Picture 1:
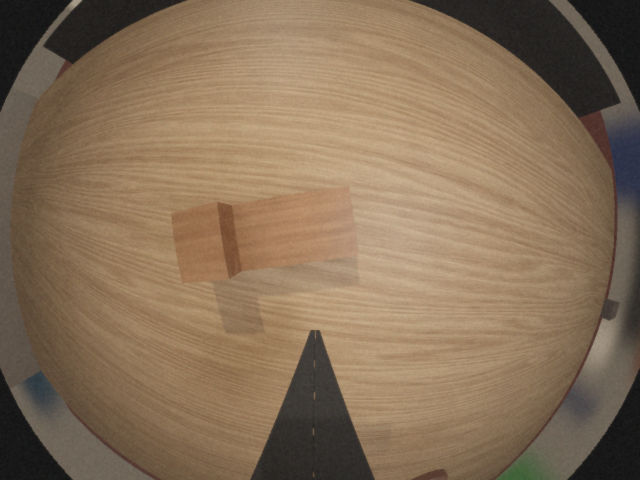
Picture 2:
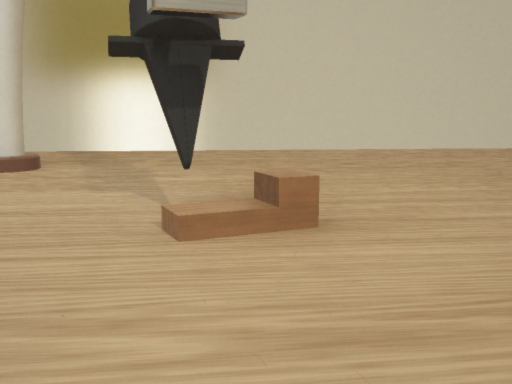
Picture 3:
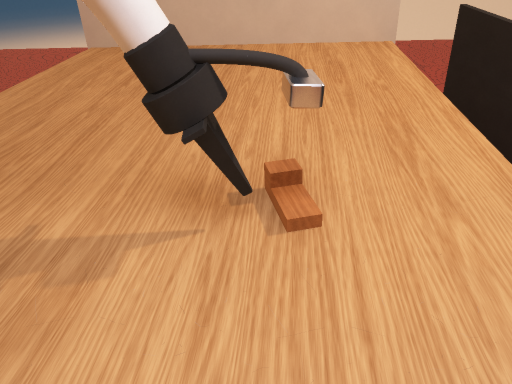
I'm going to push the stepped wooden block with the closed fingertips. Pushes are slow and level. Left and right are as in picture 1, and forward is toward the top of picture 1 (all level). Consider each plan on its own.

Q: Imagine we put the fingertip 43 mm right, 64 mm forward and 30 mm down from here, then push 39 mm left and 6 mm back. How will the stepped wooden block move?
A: It slides along with almost no turn.

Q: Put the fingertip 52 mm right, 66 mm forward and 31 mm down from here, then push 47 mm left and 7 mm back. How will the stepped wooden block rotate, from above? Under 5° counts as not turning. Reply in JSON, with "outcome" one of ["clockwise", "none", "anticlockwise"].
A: {"outcome": "none"}

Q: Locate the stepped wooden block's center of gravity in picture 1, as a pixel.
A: (253, 235)
